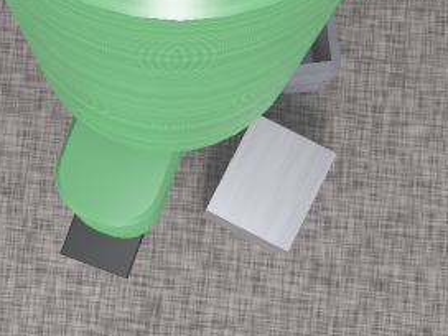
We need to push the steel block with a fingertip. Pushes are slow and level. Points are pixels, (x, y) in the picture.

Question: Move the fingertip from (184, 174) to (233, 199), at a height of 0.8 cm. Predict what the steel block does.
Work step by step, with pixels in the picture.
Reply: In the picture, it goes mostly right.
The center of mass is at (266, 186).
The push's line passes below the center of mass.
Pushing right, below the center of mass, turns it counterclockwise.
Answer: It slides, and turns counterclockwise by about 15° (seen from above).
